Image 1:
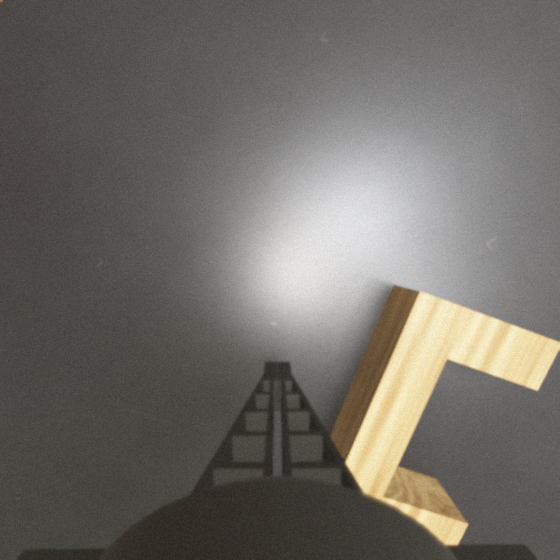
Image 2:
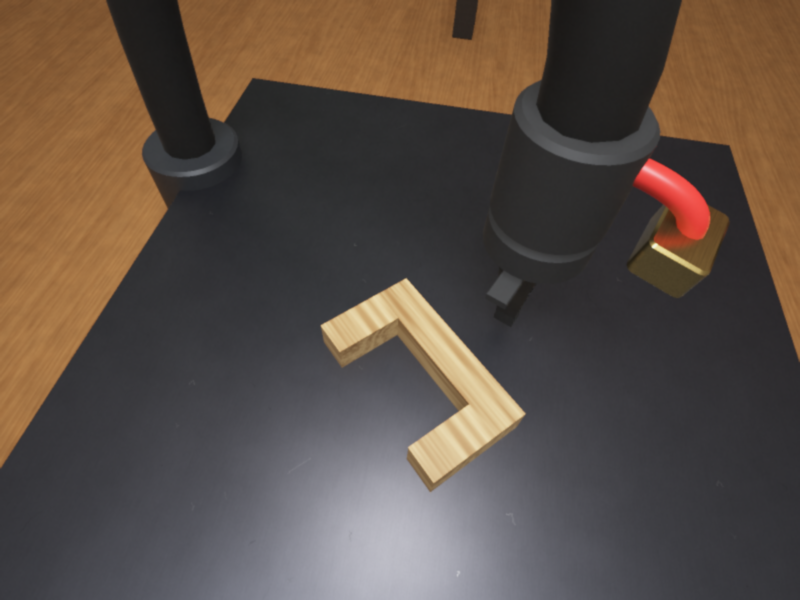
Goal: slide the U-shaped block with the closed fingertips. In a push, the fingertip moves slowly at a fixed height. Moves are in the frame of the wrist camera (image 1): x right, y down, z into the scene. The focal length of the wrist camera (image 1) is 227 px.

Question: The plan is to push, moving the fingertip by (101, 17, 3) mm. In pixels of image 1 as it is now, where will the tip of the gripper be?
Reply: (458, 402)

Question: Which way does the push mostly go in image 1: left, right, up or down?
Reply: right

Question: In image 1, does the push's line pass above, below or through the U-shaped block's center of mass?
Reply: Above it

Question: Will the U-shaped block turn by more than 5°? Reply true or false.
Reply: true
